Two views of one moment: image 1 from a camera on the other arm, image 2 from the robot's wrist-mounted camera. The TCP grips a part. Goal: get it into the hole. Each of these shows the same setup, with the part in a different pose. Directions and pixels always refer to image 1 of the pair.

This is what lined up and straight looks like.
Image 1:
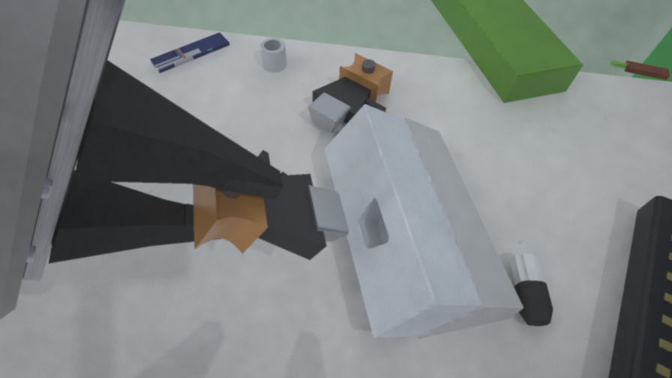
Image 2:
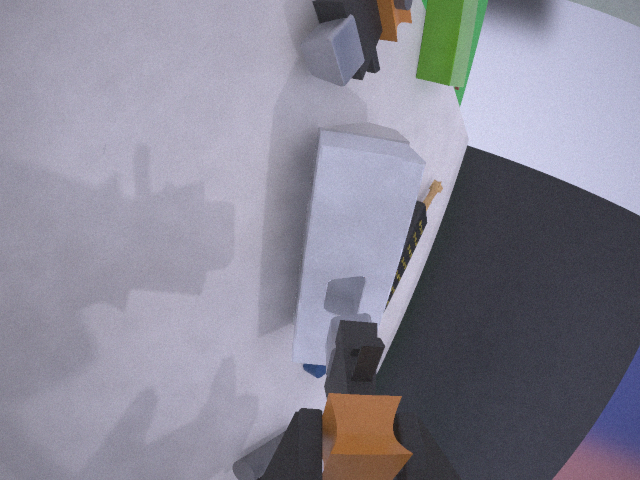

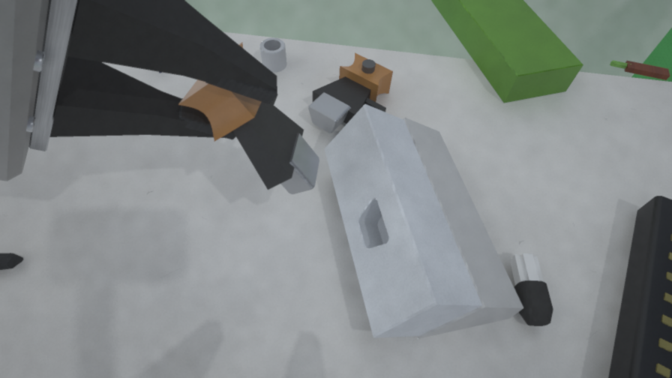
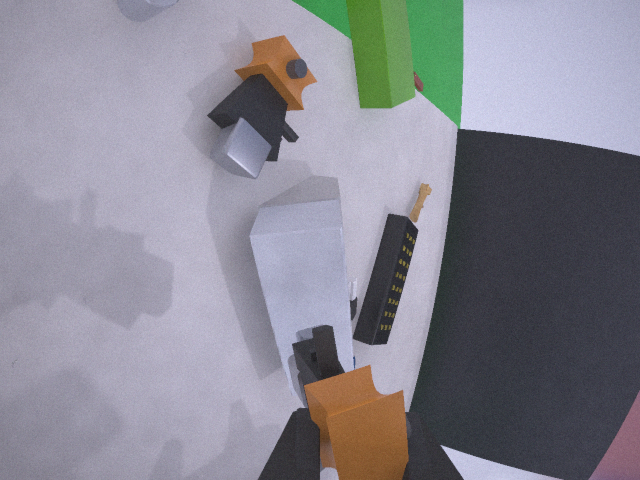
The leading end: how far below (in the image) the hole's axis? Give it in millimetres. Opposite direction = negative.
-15.2
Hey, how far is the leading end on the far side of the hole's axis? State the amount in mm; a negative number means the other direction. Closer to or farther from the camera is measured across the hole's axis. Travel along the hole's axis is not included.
11.5
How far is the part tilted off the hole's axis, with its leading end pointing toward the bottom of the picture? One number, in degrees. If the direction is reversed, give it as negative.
31.5
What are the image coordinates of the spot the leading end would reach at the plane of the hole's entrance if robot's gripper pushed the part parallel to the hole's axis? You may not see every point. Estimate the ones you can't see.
x=362, y=192
